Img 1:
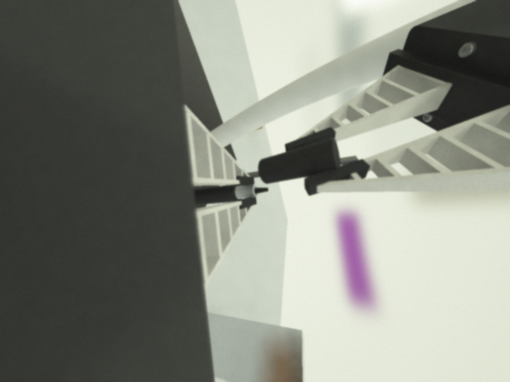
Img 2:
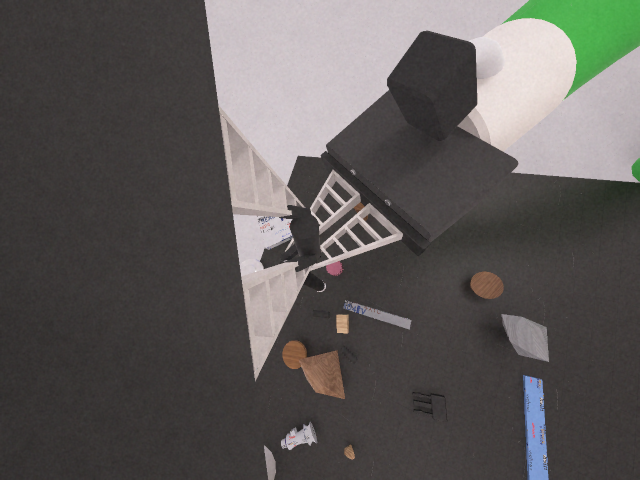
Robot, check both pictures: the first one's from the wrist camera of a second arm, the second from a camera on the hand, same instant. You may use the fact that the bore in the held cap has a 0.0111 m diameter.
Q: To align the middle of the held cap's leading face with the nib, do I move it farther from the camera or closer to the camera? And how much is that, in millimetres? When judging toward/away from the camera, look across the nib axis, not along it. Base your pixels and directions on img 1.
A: Farther, 20 mm
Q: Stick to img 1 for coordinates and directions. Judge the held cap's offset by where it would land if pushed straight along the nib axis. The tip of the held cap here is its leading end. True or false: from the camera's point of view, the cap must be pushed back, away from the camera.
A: True
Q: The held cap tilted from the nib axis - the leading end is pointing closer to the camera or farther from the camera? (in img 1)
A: Farther
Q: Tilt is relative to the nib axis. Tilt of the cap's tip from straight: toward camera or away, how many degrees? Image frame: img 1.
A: Away, 11°
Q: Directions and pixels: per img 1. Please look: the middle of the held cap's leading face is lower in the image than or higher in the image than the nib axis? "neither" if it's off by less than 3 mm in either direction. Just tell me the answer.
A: Higher
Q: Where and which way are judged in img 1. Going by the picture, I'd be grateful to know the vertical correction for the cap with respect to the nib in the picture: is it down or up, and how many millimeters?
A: Down, 11 mm
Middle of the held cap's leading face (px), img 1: [265, 171]
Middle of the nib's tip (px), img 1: [267, 189]
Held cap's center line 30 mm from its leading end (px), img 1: [321, 158]
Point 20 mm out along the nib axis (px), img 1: [297, 186]
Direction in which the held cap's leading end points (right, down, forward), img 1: [-0.77, 0.12, 0.62]
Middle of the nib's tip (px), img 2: [281, 262]
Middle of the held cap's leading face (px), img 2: [309, 252]
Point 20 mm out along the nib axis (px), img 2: [269, 255]
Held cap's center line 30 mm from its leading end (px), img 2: [305, 231]
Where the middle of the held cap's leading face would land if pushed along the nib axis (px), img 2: [312, 255]
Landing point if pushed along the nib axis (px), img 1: [253, 173]
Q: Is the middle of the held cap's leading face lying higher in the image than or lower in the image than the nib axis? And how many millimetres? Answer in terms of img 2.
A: Higher, 4 mm
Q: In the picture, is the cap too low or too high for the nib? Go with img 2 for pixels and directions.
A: It's too high in the picture.
